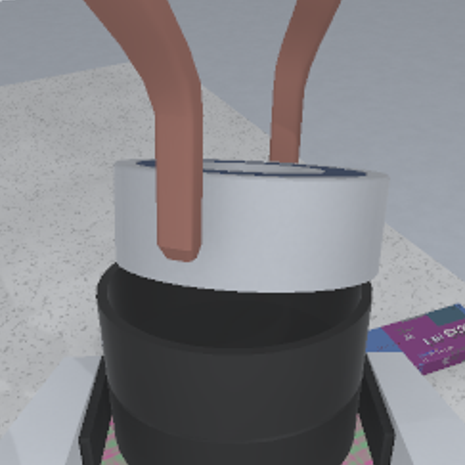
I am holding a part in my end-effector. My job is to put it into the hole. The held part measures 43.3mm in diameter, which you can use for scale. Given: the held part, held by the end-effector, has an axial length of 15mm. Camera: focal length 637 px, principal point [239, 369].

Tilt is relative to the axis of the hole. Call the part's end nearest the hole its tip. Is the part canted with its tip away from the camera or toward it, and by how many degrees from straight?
Tip toward the camera, 12.8°

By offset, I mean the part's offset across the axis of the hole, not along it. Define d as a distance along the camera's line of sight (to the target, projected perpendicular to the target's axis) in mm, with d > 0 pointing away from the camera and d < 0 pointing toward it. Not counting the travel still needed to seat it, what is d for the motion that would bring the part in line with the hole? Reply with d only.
2.7

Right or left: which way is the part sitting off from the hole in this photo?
right

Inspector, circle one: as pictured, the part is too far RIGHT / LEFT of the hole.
Right

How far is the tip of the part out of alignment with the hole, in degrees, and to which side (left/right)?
2.5 degrees, left

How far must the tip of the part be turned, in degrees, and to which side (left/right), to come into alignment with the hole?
2.5 degrees, right

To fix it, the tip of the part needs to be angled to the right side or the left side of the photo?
It needs to be angled to the right side.
